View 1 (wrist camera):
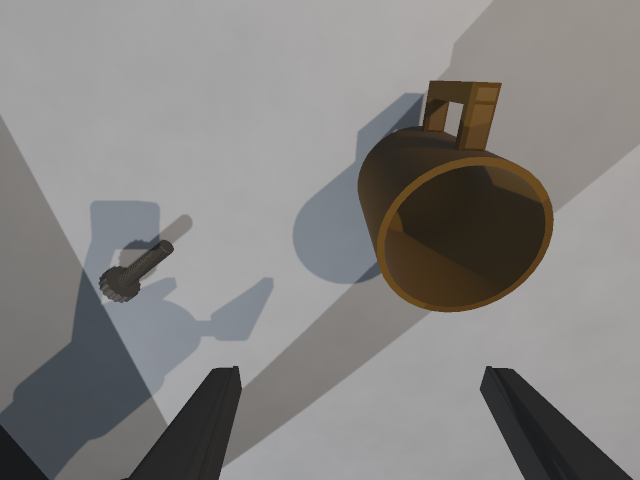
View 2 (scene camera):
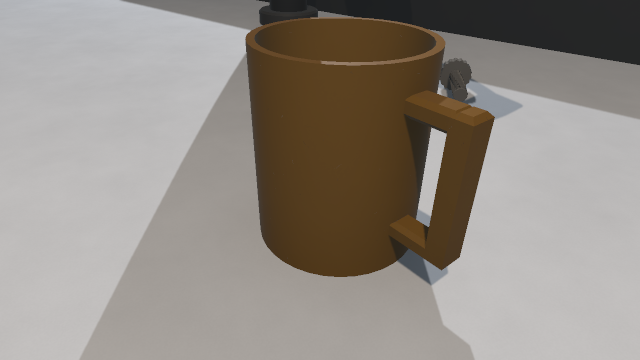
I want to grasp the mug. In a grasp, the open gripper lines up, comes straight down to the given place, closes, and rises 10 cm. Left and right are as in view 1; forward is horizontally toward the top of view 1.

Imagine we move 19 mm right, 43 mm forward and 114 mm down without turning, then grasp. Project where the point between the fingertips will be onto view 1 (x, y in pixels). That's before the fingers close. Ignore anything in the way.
[380, 138]

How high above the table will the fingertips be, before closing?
56 mm

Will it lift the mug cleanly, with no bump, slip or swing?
No

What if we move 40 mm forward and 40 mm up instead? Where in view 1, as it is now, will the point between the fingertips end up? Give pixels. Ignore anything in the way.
[423, 418]

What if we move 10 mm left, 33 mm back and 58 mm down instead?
[323, 326]
